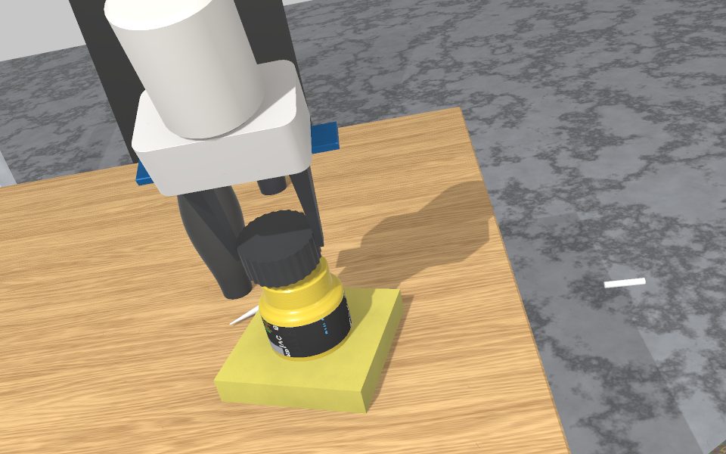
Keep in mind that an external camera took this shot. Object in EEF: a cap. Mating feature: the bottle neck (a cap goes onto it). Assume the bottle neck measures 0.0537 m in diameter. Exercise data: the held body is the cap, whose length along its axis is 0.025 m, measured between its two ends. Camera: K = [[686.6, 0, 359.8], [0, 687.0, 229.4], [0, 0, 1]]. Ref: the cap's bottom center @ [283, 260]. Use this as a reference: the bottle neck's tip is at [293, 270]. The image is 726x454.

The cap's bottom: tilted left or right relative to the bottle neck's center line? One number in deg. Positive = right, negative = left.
+2
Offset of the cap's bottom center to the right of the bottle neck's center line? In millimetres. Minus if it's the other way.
-4.9
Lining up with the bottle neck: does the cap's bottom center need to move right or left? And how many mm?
4.9 mm right
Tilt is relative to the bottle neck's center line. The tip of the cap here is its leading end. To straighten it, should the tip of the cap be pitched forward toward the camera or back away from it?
The tip should be pitched forward toward the camera.
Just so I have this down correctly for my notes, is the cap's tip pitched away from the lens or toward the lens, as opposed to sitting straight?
Away
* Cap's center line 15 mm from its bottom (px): [278, 245]
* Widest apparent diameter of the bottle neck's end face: 67 px
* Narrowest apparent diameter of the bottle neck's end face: 36 px
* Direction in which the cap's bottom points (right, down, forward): [0.19, 0.76, 0.63]
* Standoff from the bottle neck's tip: 10.8 mm
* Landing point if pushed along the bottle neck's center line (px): [287, 271]
